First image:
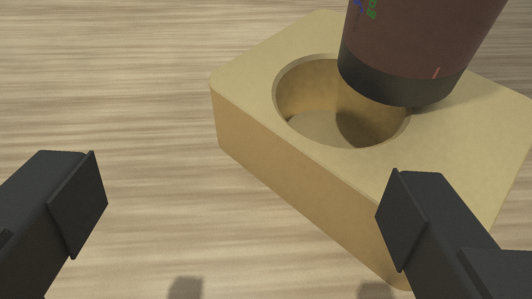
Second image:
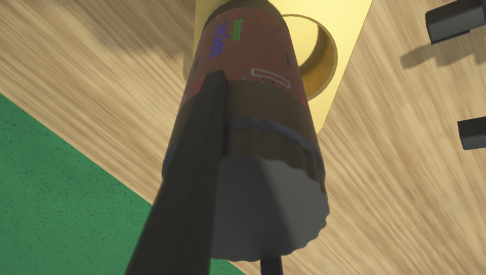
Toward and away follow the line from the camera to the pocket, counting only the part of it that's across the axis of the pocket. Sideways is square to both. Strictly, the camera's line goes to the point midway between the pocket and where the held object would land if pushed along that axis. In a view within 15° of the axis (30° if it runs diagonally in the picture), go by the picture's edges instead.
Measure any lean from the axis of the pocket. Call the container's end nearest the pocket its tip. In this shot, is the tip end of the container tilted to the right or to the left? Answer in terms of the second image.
It's tilted to the left.
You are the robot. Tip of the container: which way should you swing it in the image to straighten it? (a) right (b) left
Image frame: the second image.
a
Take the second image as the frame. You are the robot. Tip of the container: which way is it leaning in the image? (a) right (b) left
b
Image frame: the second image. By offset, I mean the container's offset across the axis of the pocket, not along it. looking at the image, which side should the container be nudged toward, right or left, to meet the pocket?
right
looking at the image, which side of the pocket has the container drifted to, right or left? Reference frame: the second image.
left
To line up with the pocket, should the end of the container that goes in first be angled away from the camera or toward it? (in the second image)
away
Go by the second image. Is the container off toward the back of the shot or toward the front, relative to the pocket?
Toward the front
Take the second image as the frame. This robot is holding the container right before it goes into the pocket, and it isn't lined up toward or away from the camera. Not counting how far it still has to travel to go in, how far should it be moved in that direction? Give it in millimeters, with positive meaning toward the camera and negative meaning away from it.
-16.3 mm
